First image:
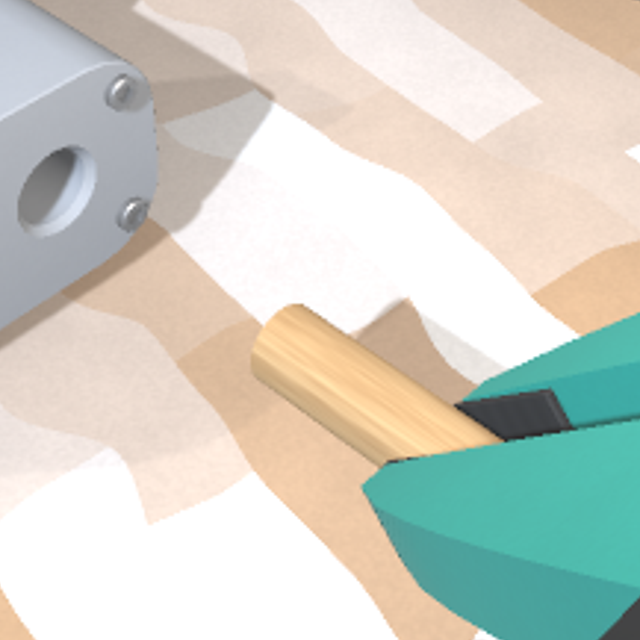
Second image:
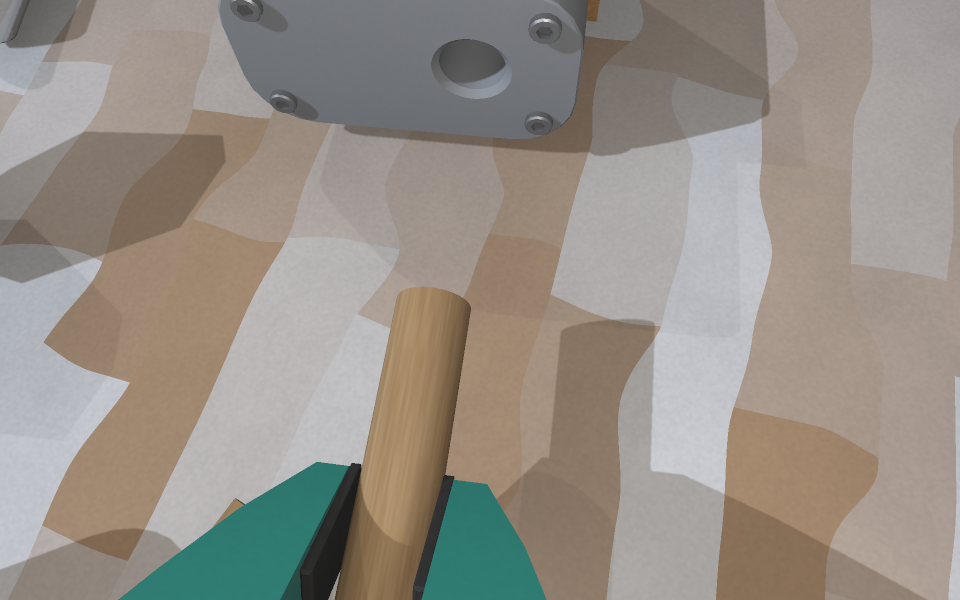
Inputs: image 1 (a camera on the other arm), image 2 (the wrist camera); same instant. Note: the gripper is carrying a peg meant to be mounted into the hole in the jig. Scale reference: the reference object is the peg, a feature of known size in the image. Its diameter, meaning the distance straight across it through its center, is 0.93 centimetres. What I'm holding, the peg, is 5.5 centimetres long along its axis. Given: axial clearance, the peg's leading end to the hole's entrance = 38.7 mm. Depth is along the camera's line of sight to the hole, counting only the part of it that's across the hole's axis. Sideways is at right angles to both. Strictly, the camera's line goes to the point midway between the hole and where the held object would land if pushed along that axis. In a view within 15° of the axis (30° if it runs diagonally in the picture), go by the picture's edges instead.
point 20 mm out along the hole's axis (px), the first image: (164, 267)
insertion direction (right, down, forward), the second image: [0.14, -0.89, 0.44]
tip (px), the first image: (281, 342)

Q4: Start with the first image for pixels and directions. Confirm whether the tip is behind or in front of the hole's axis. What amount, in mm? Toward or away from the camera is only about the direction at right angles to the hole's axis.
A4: 0.3 mm behind
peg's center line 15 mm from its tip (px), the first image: (379, 411)
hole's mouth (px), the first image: (57, 191)
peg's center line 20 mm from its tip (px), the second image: (405, 463)
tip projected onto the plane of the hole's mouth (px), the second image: (476, 69)
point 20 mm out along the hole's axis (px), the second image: (450, 181)
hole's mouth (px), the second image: (471, 70)

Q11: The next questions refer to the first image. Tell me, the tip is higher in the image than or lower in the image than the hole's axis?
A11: higher

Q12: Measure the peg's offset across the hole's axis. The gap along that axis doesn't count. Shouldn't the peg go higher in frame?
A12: No

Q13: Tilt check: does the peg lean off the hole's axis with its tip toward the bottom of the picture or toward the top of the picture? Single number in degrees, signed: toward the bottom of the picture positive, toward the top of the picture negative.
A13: 0.0

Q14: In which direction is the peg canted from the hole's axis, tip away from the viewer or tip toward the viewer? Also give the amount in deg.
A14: 0.0°
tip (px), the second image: (433, 304)
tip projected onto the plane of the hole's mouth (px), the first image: (62, 187)

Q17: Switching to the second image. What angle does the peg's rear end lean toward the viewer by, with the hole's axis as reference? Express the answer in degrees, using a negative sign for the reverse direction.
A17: 0.0
